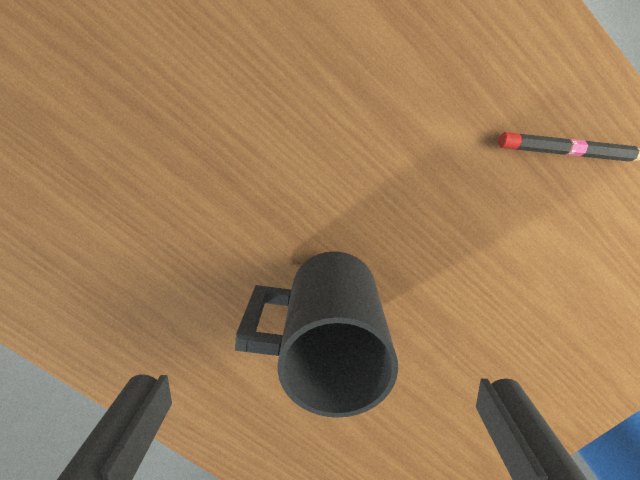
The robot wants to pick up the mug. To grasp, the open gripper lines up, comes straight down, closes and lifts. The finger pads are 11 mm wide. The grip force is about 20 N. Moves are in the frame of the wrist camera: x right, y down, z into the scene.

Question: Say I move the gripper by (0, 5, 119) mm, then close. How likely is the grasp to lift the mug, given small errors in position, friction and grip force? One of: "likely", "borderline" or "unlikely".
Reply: borderline

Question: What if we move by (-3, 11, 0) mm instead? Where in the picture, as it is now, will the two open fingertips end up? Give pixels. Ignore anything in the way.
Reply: (159, 427) and (466, 431)

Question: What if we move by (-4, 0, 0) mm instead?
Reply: (156, 388) and (463, 392)

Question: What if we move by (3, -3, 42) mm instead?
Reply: (220, 340) and (440, 342)

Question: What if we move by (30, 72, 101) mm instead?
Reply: (296, 443) and (454, 445)
